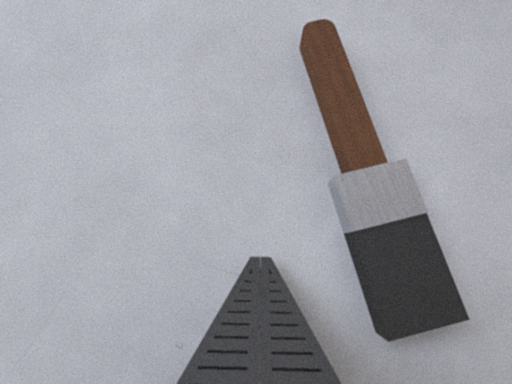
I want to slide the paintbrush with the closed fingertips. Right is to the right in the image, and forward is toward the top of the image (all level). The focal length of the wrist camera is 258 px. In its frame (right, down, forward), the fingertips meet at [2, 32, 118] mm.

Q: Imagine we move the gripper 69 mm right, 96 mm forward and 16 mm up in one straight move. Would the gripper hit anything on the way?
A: Yes
